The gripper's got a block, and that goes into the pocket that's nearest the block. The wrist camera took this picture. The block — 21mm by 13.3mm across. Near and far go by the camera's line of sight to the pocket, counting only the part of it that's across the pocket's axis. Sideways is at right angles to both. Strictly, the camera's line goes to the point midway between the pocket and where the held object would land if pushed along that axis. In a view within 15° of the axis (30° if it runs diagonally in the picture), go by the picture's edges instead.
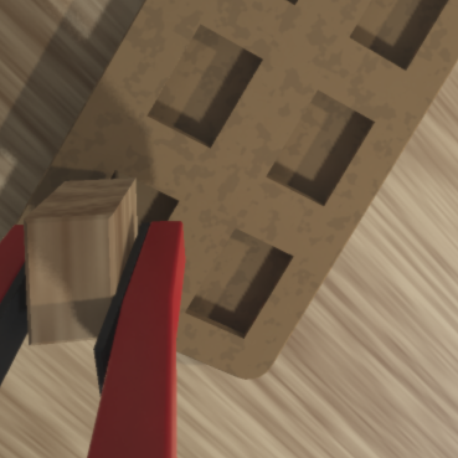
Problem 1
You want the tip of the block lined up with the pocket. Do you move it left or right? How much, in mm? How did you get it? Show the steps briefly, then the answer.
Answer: Tip at [103, 229], pocket at [121, 229]
Gap along the axis ≈ 4.5 mm
Pushed straight in, it lands at [107, 221]
Its miss has a component of 16.4 px left
Scale that way ≈ 4.91 px/mm
Offset = 16.4 / 4.91 = 3.3 mm
=> right, 3.3 mm
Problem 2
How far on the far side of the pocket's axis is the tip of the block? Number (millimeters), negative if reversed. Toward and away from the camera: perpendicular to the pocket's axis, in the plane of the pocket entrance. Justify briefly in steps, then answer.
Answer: Tip at [103, 229], pocket at [121, 229]
Gap along the axis ≈ 4.5 mm
Pushed straight in, it lands at [107, 221]
Its miss has a component of 1.5 px towards the camera
Scale that way ≈ 4.59 px/mm
Offset = 1.5 / 4.59 = 0.3 mm
=> -0.3
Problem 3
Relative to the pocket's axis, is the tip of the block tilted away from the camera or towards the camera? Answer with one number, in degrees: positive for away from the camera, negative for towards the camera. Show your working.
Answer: If it were straight, the block would be seen about 23° from end-on
It's seen about 16° from end-on
Its tail end leans 23 - 16 = 7° towards the camera, so its tip points away from the camera
=> 7
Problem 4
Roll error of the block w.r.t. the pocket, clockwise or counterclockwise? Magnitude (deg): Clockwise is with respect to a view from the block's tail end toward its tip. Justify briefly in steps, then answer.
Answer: Across its tip, its midline runs from [71, 231] to [134, 227]
Matched to the pocket, that would run from [74, 216] to [130, 241]
So it's rolled about 30° counterclockwise
=> counterclockwise, 30°
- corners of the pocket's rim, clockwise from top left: [115, 169], [179, 200], [128, 287], [63, 259]
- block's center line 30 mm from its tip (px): [74, 274]
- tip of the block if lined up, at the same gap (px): [117, 237]
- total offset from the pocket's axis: 3.4 mm
